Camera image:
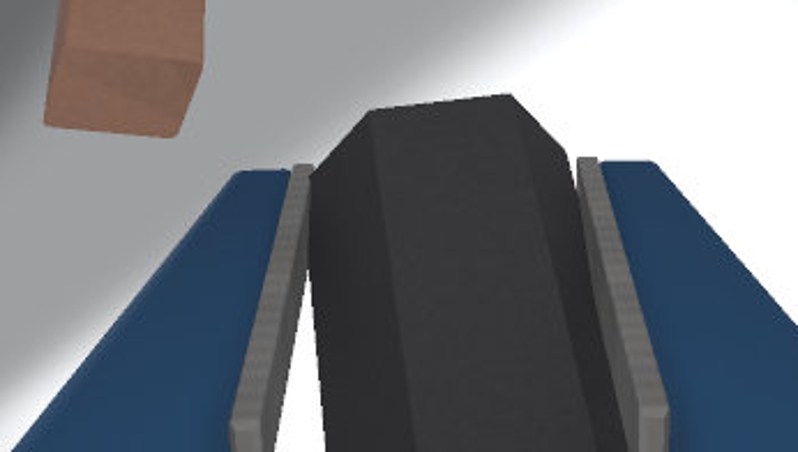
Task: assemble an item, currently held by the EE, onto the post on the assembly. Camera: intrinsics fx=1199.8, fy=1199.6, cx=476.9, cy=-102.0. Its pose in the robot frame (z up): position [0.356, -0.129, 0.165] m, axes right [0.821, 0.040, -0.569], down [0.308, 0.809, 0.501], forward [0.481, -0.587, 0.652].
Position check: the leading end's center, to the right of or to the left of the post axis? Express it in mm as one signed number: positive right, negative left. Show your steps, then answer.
Leading end at [435, 165], post at [122, 95]
Gap along the axis ≈ 3.2 mm
Pushed straight on, it lands at [431, 138]
Its miss has a component of 307.4 px right
Scale that way ≈ 10.26 px/mm
Offset = 307.4 / 10.26 = 30.0 mm
Answer: 30.0

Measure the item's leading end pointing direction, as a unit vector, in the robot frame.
[-0.05, -0.98, 0.18]

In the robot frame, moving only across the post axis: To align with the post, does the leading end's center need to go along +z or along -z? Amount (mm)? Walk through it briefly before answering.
Move right ≈ -30.0 mm, along [0.88, -0.08, -0.47]
Move to the far side ≈ -10.7 mm, along [0.48, 0.15, 0.87]
z: -30.0 × -0.47 + -10.7 × 0.87 = 4.8 mm
Answer: +z, 4.8 mm

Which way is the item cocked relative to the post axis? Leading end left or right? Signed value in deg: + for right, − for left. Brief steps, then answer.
Leading end at [435, 165]
20 mm back along its center line: [470, 356]
If it were straight, that would be at [460, 356]
The difference has a component of 9.9 px right
At about 10.93 px/mm, that's 9.9 / 10.93 = 0.9 mm
Its tail end leans asin(0.9 / 20) = 3° that way, so its leading end points left
Answer: -3

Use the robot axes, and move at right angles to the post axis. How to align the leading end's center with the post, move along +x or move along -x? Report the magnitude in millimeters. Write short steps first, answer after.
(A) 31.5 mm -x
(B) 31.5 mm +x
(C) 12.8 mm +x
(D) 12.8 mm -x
Move right ≈ -30.0 mm, along [0.88, -0.08, -0.47]
Move to the far side ≈ -10.7 mm, along [0.48, 0.15, 0.87]
x: -30.0 × 0.88 + -10.7 × 0.48 = -31.5 mm
Answer: A

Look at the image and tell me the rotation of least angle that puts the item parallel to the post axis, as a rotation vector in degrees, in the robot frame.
[0, 0, 3]

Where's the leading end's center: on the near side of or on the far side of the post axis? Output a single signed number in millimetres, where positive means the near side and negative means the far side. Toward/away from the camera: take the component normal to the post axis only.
-10.7

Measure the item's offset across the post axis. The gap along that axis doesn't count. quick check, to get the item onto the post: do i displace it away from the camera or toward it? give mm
toward the camera, 10.7 mm

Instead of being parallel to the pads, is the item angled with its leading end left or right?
left
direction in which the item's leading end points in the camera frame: [-0.18, -0.72, 0.67]
